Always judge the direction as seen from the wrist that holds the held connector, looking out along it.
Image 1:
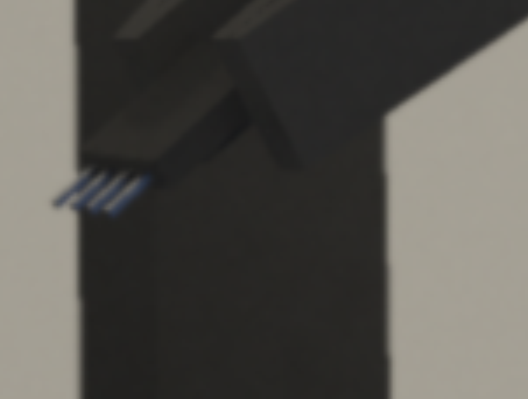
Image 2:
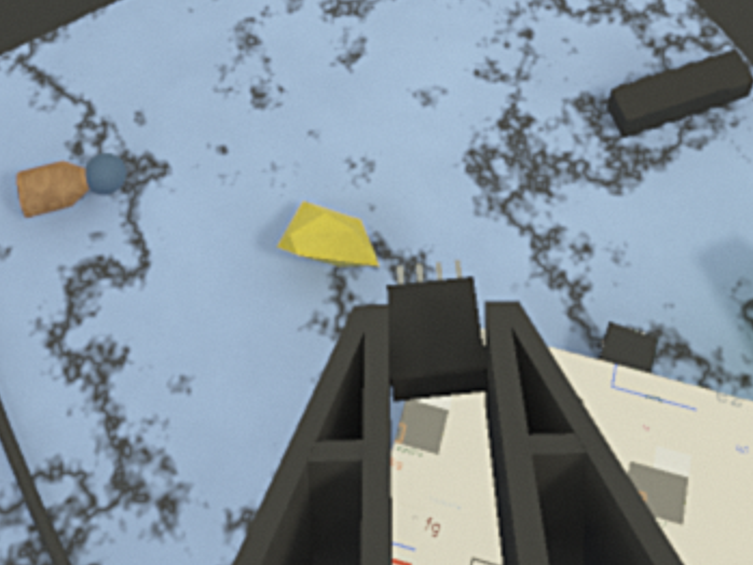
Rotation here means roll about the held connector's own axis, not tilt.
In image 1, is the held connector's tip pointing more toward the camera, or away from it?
toward
